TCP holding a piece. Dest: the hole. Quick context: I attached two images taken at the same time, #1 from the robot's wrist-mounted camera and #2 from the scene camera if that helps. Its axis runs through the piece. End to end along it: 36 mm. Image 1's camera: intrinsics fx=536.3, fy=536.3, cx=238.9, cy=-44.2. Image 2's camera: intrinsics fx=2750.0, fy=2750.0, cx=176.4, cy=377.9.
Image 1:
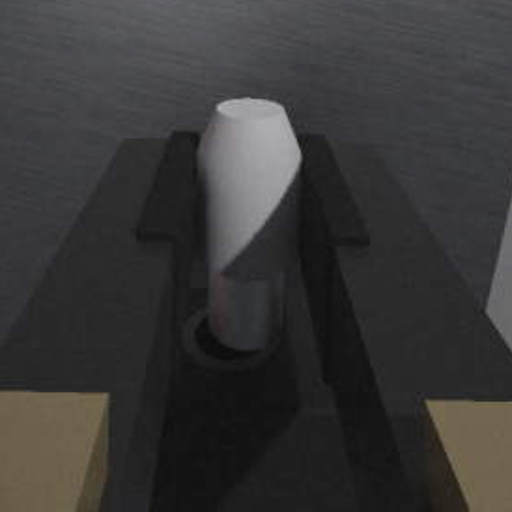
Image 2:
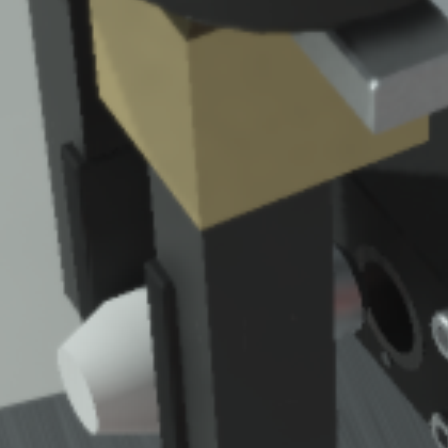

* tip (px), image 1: (244, 332)
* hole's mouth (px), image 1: (230, 333)
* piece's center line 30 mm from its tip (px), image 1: (249, 148)
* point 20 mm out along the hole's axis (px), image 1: (230, 216)
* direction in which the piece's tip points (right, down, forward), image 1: [-0.02, 1.00, 0.02]
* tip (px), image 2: (351, 279)
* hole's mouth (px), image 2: (387, 307)
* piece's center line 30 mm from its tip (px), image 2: (127, 369)
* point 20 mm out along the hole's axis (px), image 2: (243, 370)
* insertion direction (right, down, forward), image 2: [0.88, -0.38, 0.27]
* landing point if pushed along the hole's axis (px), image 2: (377, 268)
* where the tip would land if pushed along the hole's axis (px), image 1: (244, 354)
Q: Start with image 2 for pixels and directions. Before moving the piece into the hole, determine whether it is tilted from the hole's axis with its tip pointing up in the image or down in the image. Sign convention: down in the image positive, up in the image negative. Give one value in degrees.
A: +1
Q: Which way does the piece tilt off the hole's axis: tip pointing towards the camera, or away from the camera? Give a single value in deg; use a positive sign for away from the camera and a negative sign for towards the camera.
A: 0
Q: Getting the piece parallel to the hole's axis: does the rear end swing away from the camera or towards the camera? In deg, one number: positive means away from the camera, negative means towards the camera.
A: 0
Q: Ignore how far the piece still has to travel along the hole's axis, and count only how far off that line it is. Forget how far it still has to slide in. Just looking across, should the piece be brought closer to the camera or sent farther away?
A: farther away
